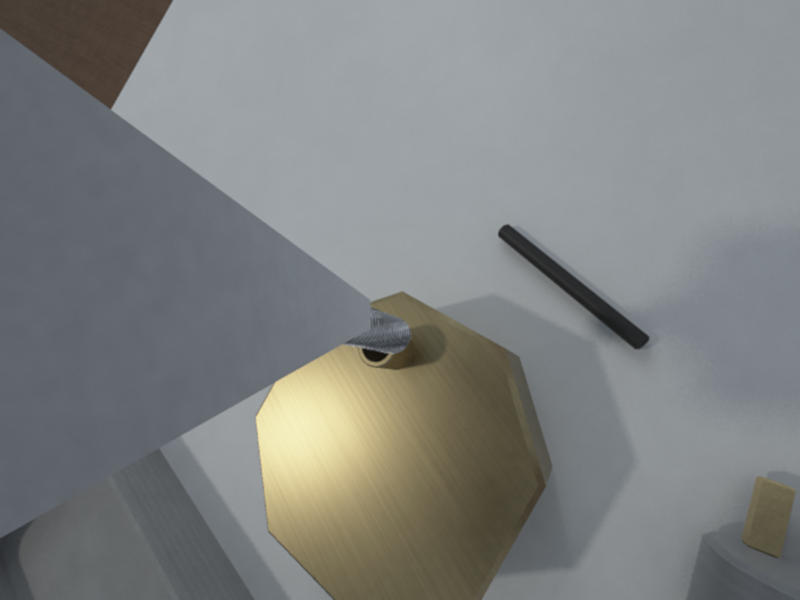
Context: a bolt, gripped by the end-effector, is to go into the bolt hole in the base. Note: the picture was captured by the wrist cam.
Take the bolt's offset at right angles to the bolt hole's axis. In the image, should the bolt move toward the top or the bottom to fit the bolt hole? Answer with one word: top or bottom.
bottom
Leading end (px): (394, 335)
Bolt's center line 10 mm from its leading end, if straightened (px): (374, 329)
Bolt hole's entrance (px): (376, 346)
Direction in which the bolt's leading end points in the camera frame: [0.38, 0.19, 0.90]
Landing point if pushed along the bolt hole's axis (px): (416, 342)
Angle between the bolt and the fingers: 9°
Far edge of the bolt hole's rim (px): (362, 342)
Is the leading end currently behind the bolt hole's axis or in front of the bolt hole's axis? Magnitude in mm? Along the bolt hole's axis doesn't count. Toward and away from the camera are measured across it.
10.5 mm in front
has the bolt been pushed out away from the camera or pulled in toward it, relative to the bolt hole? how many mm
pulled in toward the camera, 10.5 mm
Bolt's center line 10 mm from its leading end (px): (374, 329)
